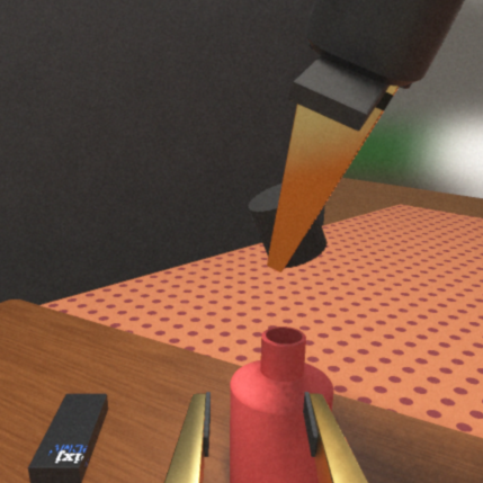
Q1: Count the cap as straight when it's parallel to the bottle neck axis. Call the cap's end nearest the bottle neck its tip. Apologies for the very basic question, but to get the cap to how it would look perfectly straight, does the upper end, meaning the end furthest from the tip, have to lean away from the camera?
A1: Yes

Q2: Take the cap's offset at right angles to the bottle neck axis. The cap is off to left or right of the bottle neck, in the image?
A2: Right

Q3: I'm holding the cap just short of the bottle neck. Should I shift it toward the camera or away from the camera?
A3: I should shift it toward the camera.

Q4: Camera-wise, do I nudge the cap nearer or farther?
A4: nearer

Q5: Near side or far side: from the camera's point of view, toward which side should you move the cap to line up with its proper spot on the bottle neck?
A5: Near side

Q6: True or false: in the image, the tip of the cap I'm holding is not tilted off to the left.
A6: True

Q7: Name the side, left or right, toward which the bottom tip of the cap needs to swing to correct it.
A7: left

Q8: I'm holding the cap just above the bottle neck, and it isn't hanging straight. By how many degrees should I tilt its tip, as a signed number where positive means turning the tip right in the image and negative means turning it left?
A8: -21°
